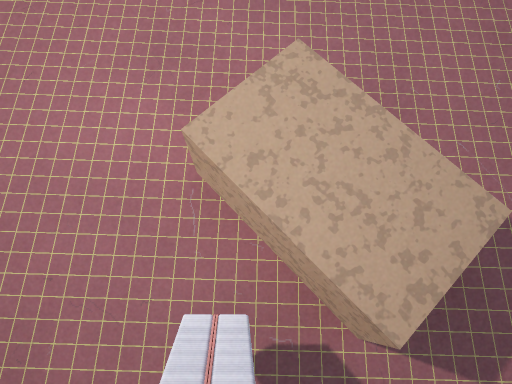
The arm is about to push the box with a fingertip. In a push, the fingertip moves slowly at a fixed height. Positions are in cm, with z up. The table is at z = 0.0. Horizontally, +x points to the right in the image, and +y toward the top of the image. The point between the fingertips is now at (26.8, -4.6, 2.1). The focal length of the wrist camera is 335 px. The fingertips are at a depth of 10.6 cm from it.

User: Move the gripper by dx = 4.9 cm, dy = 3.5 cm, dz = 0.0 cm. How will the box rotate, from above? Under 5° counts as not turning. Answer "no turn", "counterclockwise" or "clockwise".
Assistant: counterclockwise

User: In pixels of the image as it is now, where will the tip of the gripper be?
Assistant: (358, 222)

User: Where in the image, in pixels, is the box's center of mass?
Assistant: (328, 188)

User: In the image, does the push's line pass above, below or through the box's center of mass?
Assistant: Below it

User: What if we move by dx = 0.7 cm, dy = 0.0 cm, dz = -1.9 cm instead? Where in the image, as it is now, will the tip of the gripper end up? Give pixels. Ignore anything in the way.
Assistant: (241, 326)

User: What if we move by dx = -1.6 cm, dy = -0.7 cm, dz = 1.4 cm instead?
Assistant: (152, 361)

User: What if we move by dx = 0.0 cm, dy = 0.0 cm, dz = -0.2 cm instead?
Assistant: (217, 329)

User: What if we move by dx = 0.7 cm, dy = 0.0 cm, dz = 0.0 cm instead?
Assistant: (238, 329)
